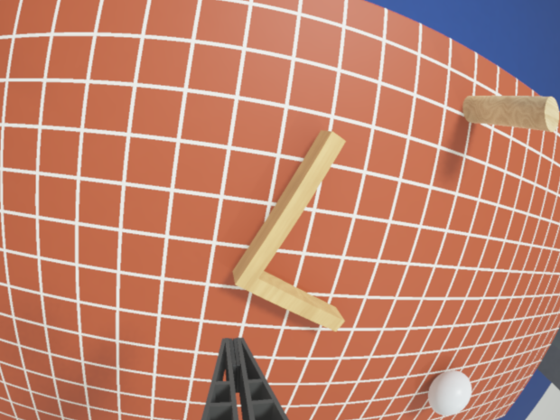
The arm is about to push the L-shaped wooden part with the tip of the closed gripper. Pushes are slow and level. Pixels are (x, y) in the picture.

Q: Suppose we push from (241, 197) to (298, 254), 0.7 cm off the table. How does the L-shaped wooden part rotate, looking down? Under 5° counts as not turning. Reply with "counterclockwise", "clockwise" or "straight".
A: straight
